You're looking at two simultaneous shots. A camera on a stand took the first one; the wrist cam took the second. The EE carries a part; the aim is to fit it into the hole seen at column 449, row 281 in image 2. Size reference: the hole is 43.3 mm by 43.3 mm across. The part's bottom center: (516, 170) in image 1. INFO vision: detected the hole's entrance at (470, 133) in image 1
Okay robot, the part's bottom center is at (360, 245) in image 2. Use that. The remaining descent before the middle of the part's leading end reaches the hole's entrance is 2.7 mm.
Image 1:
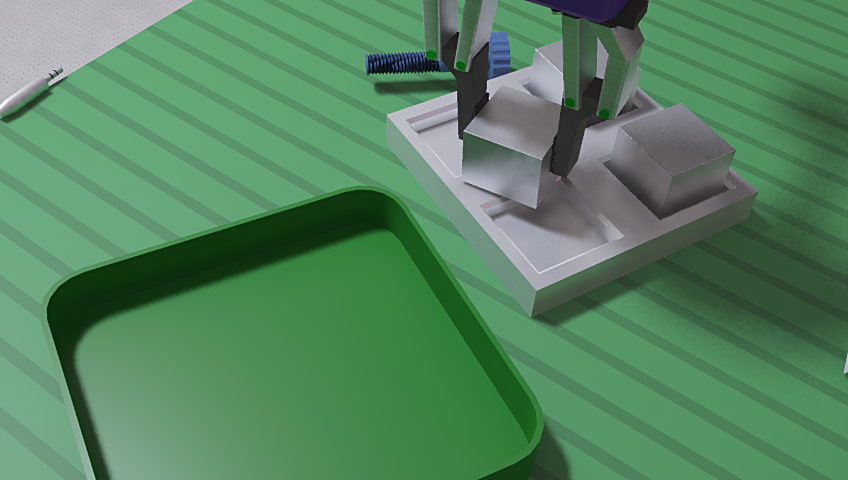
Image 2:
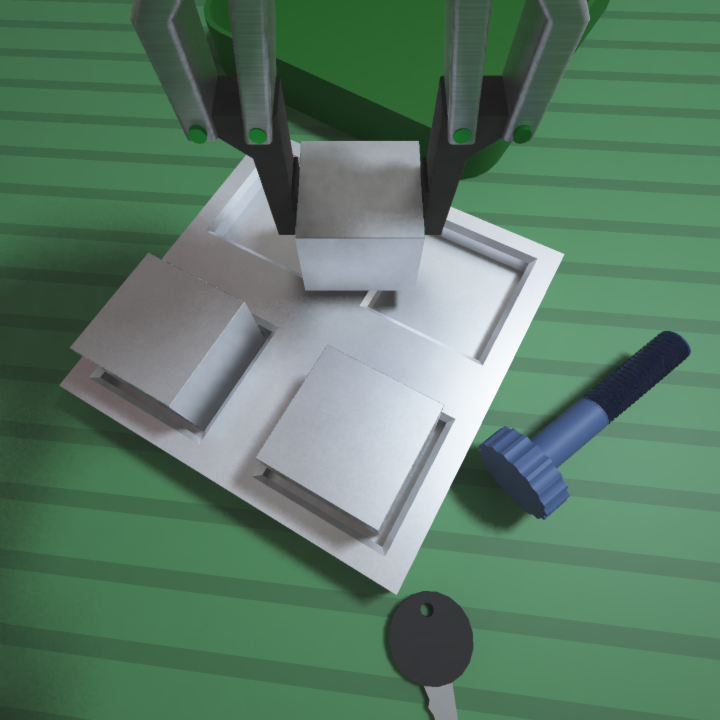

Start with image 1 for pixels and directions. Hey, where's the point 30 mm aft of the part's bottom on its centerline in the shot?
(521, 120)
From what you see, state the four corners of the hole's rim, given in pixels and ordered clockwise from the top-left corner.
(410, 121), (483, 95), (531, 145), (456, 174)
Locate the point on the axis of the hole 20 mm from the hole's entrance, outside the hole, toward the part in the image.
(473, 101)
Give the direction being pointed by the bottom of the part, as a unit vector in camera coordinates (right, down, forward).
[0.00, 0.68, 0.73]
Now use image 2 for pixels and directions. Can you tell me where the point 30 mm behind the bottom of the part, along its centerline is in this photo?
(360, 187)
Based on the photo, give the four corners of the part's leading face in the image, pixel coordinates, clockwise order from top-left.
(309, 203), (410, 203), (414, 290), (305, 290)
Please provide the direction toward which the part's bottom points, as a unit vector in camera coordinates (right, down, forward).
[0.00, 0.38, 0.92]
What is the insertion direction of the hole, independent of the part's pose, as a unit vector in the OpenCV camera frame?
[0.04, 0.37, 0.93]
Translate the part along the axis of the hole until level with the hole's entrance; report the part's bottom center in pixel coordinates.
(360, 249)
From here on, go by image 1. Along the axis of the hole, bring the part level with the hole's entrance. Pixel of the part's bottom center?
(515, 174)
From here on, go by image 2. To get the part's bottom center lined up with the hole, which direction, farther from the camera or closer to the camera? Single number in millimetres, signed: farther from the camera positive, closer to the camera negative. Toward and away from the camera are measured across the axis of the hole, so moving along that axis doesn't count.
-11
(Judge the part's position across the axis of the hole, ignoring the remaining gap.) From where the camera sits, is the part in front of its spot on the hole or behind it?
behind
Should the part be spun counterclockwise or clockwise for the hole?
Clockwise
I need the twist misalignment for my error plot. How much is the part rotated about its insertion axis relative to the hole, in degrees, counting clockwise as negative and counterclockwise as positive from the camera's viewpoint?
30°
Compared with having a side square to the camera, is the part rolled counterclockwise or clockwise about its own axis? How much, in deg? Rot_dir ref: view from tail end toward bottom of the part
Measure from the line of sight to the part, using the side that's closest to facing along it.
0°
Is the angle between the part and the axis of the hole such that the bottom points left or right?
left
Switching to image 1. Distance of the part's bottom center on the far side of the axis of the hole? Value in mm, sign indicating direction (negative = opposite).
-25
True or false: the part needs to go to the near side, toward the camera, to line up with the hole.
False
